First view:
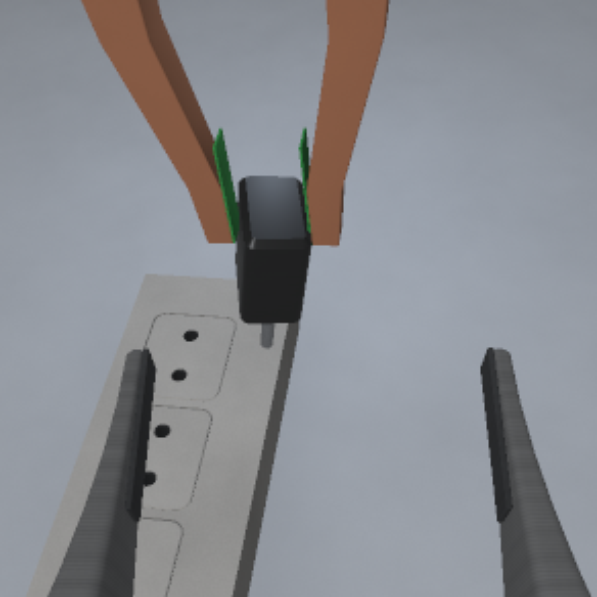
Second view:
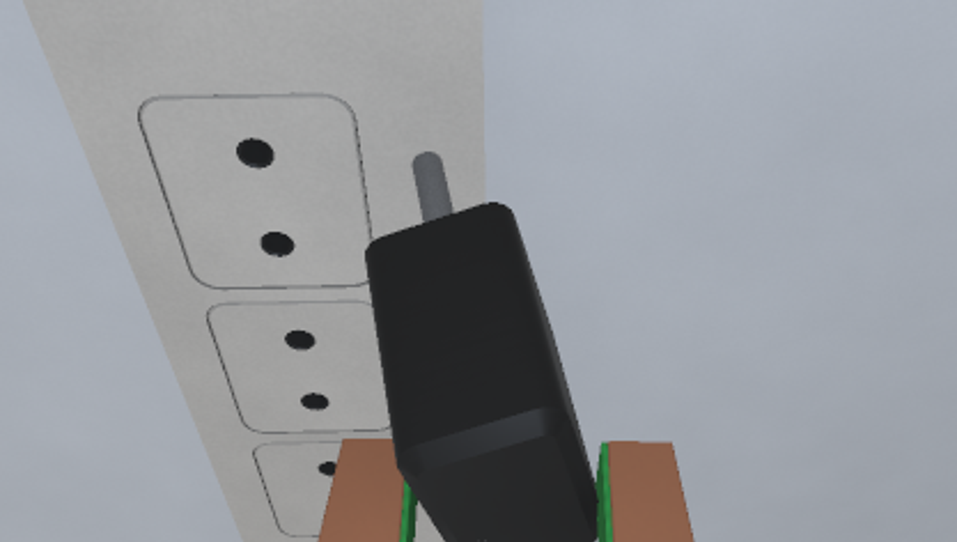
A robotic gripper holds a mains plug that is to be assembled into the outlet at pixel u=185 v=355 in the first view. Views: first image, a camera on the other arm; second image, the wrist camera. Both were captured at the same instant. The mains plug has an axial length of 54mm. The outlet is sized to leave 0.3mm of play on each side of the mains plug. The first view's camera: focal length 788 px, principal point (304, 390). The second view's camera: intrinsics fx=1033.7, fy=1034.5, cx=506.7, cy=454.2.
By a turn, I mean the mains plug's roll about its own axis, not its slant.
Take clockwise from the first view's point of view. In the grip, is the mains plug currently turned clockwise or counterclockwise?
Counterclockwise
